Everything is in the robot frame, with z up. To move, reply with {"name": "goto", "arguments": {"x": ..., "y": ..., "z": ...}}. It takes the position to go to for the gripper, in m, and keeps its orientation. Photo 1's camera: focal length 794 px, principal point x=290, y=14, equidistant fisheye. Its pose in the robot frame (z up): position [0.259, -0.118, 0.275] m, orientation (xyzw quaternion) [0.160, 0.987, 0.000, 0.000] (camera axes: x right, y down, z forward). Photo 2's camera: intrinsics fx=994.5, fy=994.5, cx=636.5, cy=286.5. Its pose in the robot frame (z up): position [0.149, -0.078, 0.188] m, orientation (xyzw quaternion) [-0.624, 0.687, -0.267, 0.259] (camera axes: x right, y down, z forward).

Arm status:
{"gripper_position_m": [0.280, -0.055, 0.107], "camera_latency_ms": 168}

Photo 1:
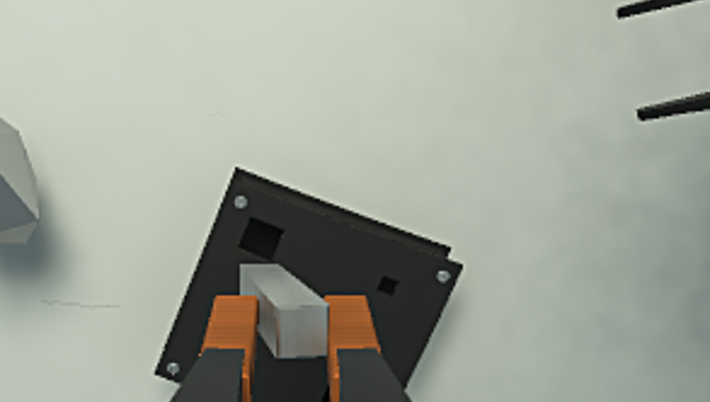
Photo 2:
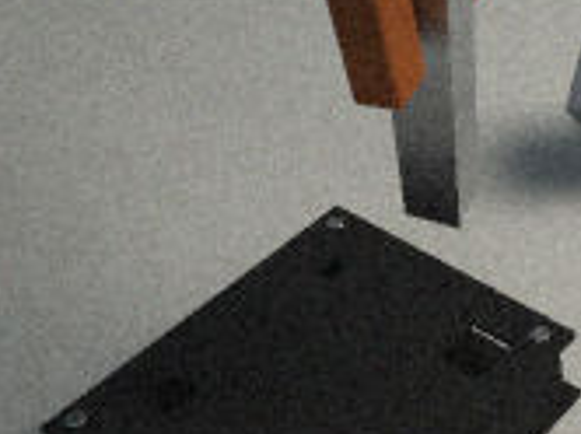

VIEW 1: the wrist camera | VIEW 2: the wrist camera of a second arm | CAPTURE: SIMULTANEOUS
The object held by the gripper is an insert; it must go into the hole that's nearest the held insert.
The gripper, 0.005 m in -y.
{"name": "goto", "arguments": {"x": 0.280, "y": -0.060, "z": 0.107}}
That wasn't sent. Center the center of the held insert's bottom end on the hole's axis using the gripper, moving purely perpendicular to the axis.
{"name": "goto", "arguments": {"x": 0.281, "y": -0.055, "z": 0.107}}
